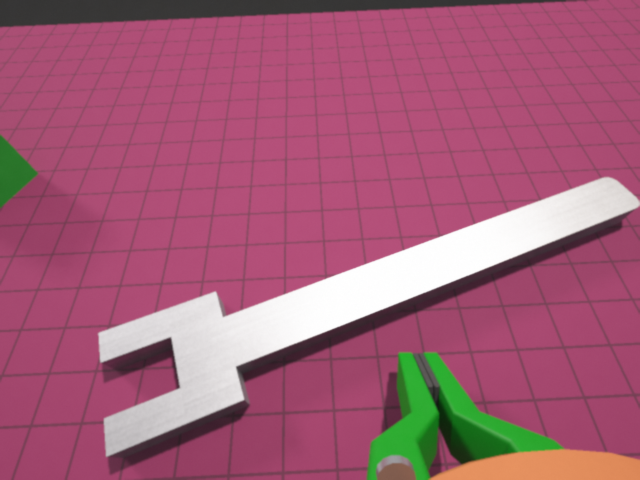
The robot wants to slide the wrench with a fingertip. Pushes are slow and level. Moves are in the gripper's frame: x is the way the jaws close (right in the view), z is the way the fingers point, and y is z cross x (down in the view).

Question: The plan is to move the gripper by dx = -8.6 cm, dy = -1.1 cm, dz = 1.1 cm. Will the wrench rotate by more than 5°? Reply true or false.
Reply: true

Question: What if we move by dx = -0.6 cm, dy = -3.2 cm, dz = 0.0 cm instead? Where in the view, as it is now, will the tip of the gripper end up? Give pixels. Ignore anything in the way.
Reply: [397, 264]

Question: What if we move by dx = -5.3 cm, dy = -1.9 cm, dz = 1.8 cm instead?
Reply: [243, 289]
